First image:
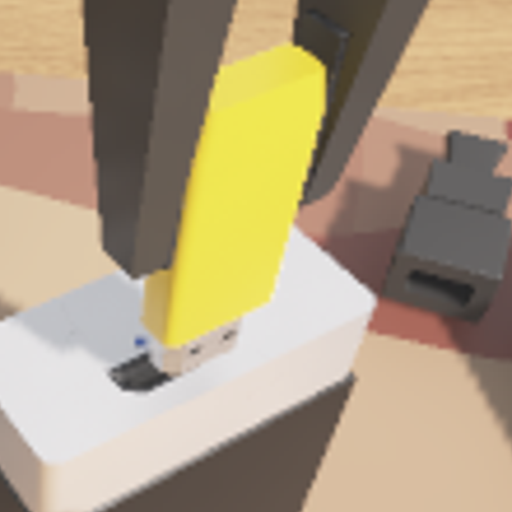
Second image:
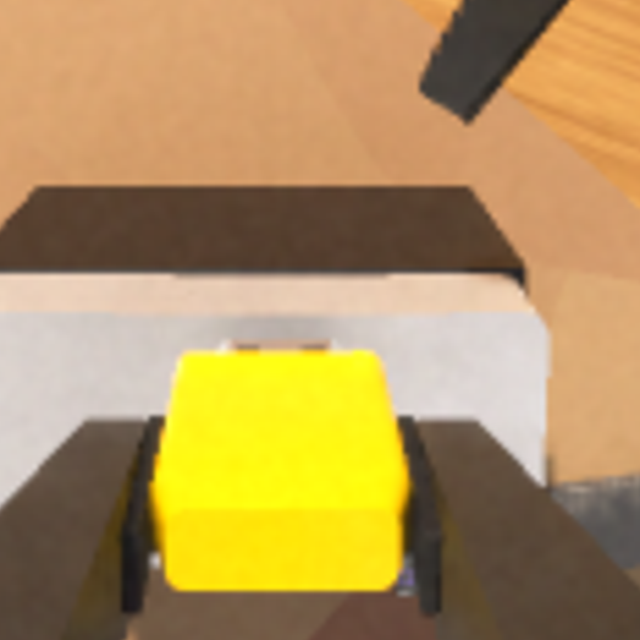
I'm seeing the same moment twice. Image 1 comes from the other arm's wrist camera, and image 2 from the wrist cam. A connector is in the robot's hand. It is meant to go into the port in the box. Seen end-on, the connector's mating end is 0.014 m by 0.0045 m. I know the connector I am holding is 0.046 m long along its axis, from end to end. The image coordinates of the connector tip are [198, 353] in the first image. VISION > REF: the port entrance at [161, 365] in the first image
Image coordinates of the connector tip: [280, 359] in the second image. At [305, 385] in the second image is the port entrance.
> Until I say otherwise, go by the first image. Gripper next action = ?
Move the connector 5.0 mm to the left and 1.4 mm further from the camera. Then slide it straight in.
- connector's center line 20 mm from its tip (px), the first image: [218, 252]
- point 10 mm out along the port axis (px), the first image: [168, 320]
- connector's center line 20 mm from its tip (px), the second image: [280, 426]
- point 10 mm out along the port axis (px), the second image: [306, 416]
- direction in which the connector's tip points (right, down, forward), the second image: [0.00, -0.17, 0.99]
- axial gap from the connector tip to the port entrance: 5.9 mm
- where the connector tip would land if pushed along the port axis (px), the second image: [280, 343]
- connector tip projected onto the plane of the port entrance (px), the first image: [192, 378]
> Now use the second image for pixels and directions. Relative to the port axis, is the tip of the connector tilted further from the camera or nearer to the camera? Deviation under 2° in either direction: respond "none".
none
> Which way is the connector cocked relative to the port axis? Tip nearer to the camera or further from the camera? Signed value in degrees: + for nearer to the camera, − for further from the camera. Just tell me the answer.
1
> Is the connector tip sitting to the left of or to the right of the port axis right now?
left
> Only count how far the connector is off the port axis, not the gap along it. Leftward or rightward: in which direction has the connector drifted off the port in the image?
Leftward
